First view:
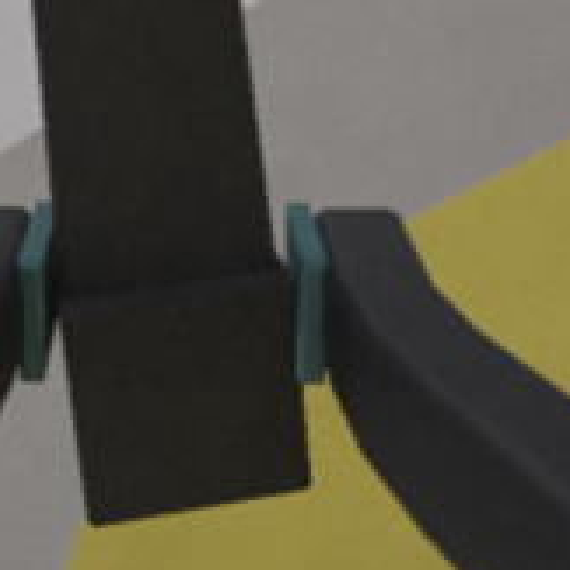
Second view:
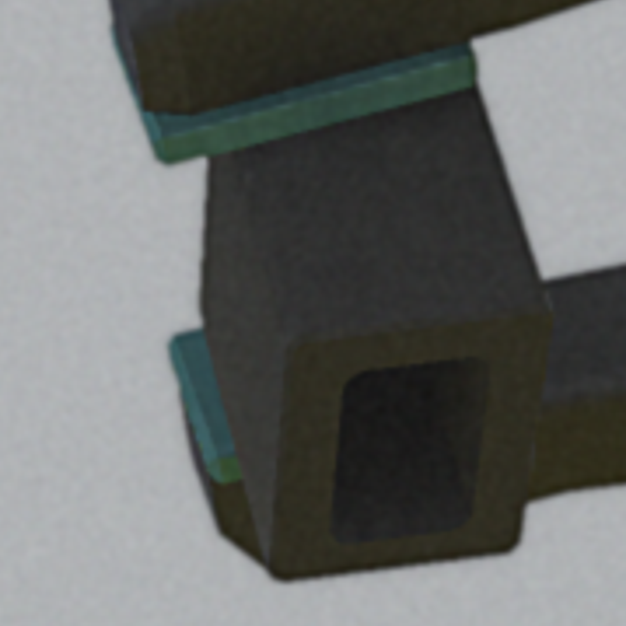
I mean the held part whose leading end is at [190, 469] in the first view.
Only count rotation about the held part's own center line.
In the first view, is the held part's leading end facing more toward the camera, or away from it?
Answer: away

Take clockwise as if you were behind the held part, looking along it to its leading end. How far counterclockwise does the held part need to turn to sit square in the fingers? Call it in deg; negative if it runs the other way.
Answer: -8.3

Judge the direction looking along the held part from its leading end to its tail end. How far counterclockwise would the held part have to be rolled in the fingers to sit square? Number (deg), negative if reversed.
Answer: +8.3

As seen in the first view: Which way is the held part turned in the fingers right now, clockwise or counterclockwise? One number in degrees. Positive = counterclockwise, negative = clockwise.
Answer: +8.3
